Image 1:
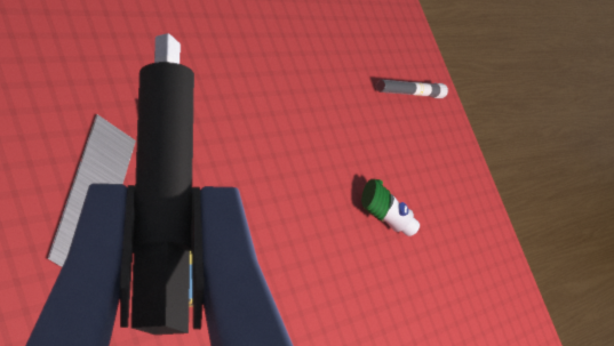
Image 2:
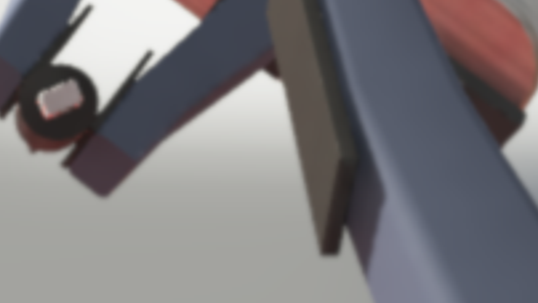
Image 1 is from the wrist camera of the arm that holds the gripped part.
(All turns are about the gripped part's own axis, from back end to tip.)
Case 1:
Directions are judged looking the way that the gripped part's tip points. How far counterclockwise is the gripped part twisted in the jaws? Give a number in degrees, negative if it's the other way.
29.0
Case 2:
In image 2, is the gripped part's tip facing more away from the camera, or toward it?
toward
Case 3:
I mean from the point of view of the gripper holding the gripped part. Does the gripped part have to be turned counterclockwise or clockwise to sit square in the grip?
clockwise
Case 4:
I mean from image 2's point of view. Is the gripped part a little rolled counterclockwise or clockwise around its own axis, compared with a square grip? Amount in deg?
clockwise, 29.0 degrees
